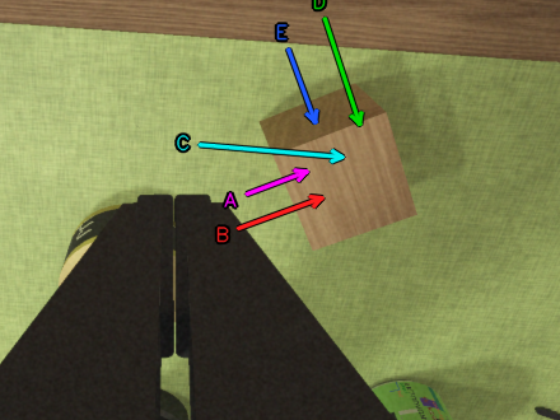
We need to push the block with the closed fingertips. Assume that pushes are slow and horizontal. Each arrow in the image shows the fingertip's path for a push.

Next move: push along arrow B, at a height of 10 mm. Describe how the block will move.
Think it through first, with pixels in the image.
The push goes from (238, 228) to (321, 198).
In the image, it goes mostly right.
The center of mass is at (334, 165). Projected to the push's height, it's at (327, 155).
The push's line passes below the center of mass.
Pushing right, below the center of mass, turns it counterclockwise.
Answer: It slides, and turns counterclockwise by about 35° (seen from above).
